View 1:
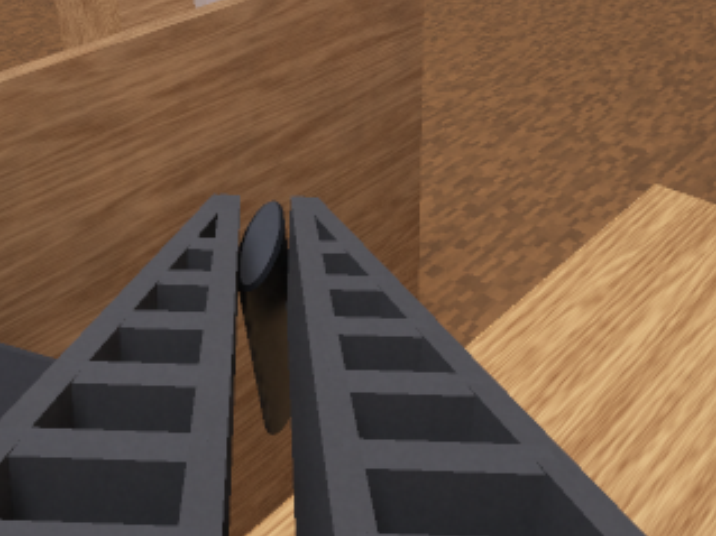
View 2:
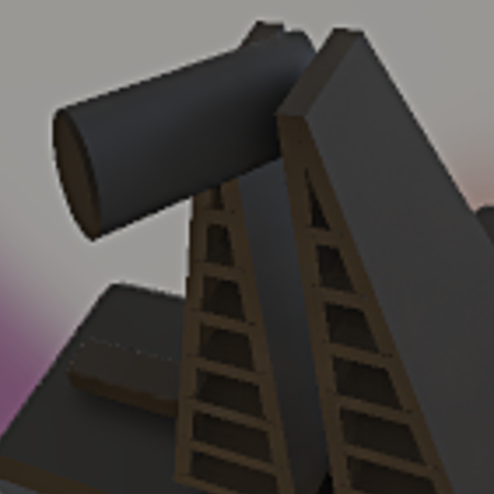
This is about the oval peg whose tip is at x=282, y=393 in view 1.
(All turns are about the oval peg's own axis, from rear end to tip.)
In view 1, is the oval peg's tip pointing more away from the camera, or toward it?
away
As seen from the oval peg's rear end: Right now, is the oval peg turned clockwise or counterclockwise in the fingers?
clockwise
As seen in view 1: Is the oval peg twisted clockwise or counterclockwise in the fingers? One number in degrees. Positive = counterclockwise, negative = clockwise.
-16
